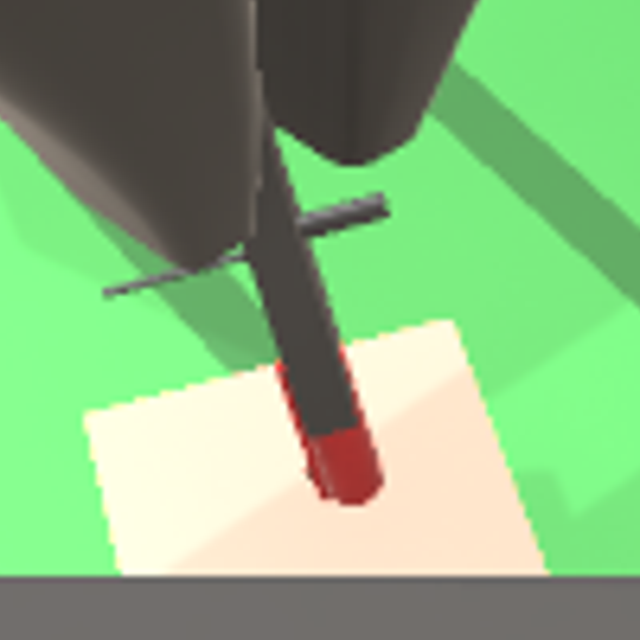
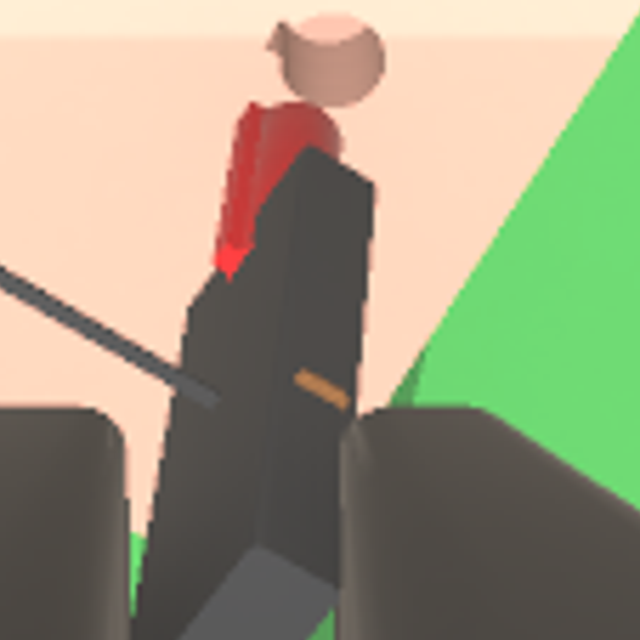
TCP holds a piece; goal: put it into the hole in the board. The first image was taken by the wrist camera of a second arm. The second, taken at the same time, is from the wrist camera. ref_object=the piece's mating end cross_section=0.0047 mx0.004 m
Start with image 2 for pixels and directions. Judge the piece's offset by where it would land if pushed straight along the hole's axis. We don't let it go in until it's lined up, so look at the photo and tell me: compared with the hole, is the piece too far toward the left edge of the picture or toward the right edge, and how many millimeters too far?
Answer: Toward the left edge, 1.7 mm
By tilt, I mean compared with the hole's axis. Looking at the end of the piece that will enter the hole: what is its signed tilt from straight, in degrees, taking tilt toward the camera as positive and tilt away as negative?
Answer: -2°
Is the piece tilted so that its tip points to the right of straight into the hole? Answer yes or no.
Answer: yes
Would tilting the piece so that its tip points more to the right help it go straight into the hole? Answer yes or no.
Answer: no
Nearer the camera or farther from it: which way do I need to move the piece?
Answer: Nearer the camera.
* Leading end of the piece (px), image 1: (357, 487)
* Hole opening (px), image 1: (347, 462)
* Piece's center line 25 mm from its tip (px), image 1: (271, 226)
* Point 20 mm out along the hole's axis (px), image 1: (305, 248)
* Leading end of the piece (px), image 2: (296, 137)
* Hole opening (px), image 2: (332, 61)
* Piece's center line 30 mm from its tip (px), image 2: (242, 526)
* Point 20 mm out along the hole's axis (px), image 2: (349, 311)
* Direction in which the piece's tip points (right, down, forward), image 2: [0.08, -0.58, 0.81]
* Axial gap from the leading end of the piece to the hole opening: 0.7 mm
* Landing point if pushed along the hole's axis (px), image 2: (295, 129)
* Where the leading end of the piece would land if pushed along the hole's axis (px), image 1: (359, 495)
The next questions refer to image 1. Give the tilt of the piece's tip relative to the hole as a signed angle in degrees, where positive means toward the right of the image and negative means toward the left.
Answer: +5°
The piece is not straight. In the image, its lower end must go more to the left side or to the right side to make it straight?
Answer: left
